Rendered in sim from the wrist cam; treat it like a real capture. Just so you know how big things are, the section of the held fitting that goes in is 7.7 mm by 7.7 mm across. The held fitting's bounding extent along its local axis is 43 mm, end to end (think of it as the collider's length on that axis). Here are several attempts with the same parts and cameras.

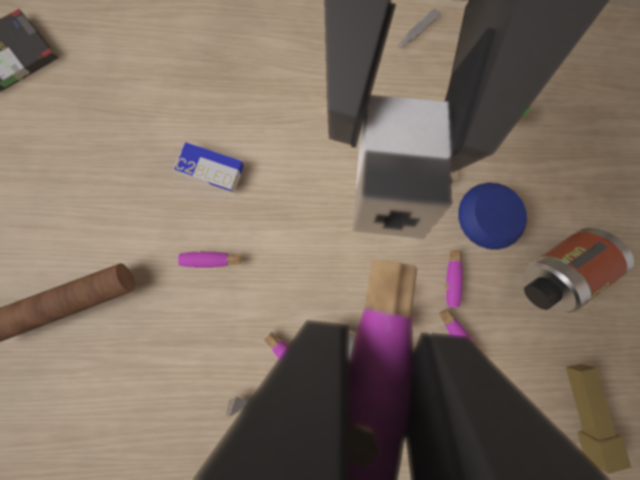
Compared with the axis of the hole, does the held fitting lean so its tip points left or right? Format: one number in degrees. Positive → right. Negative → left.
6

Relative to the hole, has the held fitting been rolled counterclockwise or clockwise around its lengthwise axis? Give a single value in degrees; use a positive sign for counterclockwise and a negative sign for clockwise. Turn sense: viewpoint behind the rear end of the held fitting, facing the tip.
22

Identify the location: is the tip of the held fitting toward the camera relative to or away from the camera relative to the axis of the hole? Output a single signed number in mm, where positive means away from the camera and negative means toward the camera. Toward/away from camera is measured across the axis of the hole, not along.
-0.1

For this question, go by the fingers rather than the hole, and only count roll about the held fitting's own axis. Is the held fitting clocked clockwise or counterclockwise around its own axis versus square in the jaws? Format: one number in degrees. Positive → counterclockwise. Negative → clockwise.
23

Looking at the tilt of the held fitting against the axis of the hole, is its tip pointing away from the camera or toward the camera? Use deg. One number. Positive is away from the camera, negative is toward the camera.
-13

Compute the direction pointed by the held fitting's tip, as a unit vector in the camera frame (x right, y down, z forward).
[0.18, -0.97, 0.15]

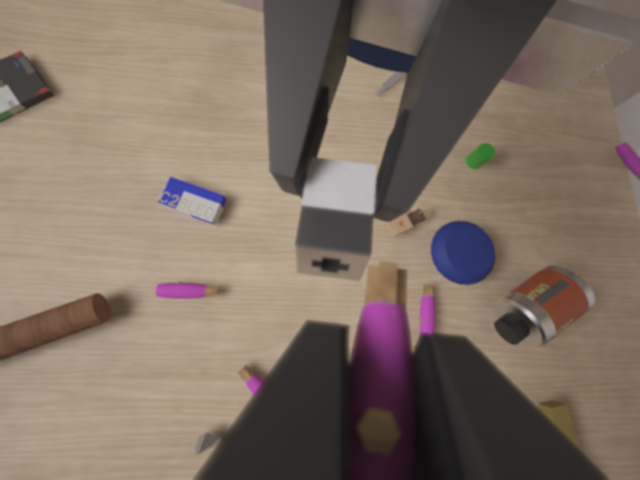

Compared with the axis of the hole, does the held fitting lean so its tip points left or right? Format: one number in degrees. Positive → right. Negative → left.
3

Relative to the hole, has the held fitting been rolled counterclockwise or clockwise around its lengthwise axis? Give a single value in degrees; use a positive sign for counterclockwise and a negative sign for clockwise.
9

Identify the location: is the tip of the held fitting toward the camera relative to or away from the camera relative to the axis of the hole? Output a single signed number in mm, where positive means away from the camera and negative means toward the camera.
-3.6

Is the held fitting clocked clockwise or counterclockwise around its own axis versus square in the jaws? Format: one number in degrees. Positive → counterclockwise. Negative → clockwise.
7

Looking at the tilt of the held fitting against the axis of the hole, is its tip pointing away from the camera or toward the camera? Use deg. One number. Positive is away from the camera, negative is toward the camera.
6

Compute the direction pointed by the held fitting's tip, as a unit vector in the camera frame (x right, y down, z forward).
[0.17, -0.81, 0.55]

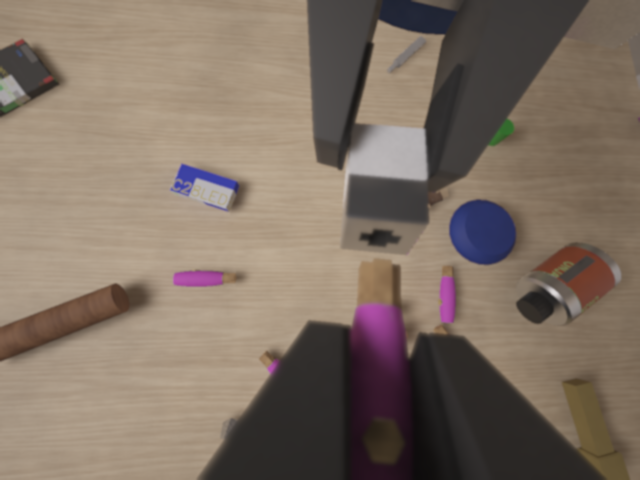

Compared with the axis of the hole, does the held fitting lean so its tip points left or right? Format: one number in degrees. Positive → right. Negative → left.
0

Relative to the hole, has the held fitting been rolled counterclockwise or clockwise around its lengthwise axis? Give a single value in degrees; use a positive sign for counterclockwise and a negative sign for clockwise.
0

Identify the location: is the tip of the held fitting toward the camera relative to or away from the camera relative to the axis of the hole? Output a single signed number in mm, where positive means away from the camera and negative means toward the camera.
0.0

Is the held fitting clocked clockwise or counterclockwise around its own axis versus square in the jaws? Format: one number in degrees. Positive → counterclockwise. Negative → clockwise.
0

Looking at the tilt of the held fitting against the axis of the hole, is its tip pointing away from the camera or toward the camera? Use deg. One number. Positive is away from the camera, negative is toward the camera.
0

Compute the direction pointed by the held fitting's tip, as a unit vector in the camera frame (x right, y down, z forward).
[0.10, -0.89, 0.44]
